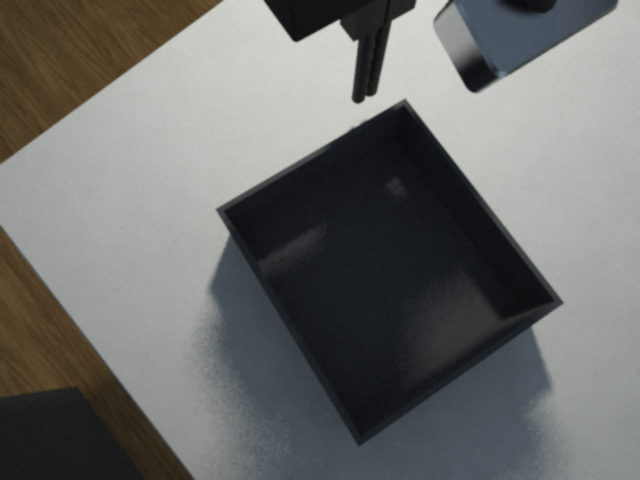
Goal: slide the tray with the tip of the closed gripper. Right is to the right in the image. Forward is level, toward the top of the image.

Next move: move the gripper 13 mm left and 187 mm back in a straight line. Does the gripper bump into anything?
Yes.
